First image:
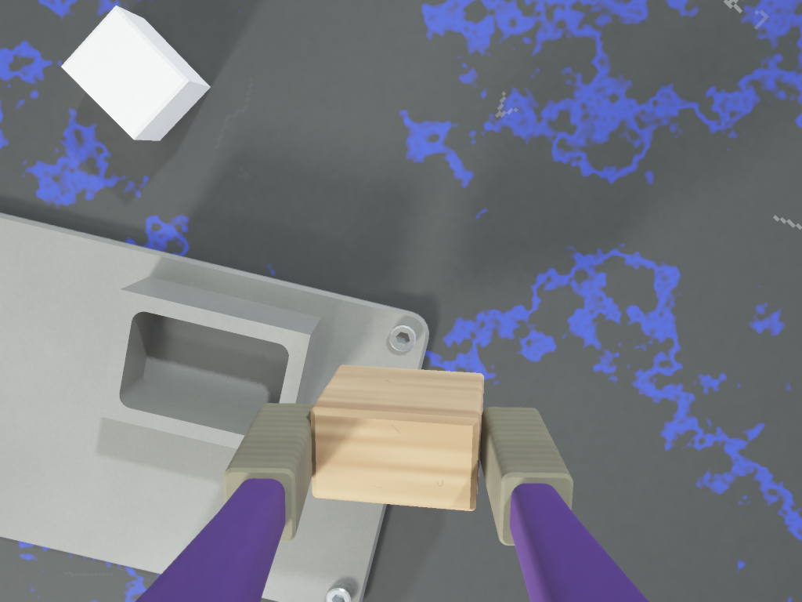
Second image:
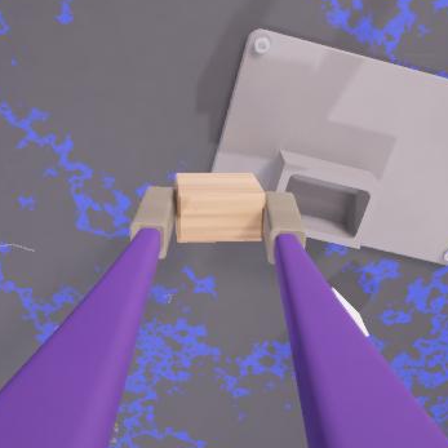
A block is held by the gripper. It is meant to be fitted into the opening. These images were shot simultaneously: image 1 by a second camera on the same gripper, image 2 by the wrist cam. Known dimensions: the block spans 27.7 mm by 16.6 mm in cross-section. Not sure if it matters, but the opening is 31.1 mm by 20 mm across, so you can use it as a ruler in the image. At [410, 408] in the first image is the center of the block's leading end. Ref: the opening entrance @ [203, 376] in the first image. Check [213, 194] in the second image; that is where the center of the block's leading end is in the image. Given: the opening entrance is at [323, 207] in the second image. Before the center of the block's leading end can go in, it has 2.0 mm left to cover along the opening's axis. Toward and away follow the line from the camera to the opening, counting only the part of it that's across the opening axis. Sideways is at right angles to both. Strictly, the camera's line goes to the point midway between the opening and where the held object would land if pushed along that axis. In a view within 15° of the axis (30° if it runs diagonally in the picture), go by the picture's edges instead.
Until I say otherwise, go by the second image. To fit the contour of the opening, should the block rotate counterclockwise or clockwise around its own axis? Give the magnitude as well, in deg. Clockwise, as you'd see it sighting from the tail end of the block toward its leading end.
Clockwise, 12°
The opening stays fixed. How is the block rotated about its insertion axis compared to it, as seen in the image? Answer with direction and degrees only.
counterclockwise 12 degrees
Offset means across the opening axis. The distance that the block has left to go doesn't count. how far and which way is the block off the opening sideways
37 mm left
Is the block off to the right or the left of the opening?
It's off to the left.
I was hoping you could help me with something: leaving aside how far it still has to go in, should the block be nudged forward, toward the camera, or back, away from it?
back
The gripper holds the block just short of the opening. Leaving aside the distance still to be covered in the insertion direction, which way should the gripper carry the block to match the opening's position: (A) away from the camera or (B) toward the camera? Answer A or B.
A
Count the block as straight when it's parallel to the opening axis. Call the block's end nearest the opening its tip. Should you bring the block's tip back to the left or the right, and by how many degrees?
The right, 7°
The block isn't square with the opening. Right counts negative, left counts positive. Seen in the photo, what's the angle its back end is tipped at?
-7°
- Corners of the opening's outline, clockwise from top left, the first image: [133, 308], [291, 346], [270, 441], [117, 405]
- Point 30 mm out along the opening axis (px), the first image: [147, 432]
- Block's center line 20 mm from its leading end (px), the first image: [394, 454]
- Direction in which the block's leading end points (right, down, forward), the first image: [0.14, -0.25, 0.96]
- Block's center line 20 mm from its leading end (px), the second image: [220, 215]
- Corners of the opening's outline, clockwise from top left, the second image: [291, 172], [372, 192], [354, 239], [275, 221]
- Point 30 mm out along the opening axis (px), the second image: [344, 247]
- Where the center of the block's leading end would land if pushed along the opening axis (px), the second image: [213, 192]
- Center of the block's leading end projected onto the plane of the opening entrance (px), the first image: [410, 404]
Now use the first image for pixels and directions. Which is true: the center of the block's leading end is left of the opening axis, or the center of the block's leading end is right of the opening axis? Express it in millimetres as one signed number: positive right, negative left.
39
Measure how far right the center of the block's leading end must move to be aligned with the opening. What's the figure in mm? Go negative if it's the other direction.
-39
